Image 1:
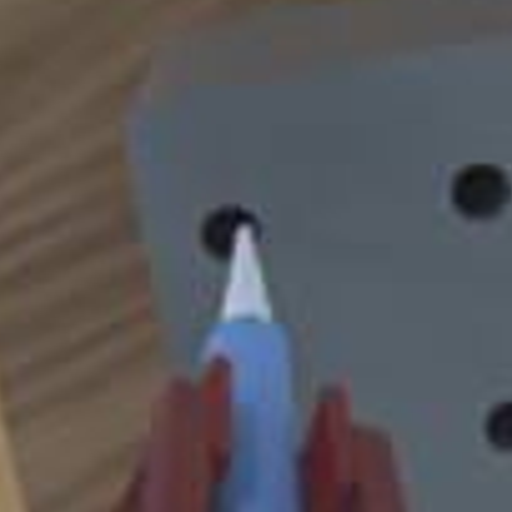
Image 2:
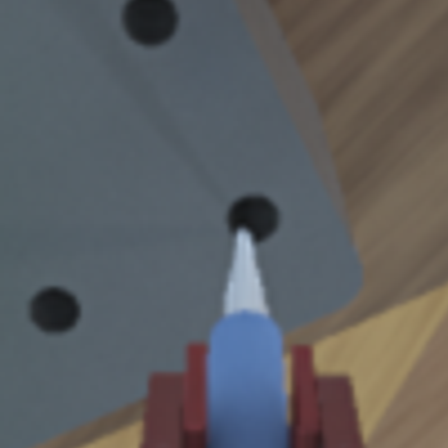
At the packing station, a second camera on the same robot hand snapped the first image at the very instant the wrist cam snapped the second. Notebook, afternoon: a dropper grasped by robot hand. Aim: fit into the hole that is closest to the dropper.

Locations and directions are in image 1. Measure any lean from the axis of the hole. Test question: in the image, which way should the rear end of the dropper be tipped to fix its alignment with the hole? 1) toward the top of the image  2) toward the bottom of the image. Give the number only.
1

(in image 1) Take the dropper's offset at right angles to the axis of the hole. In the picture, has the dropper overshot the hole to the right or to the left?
It has overshot to the right.

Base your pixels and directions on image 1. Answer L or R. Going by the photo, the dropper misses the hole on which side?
R

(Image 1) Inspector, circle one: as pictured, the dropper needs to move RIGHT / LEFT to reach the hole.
Left
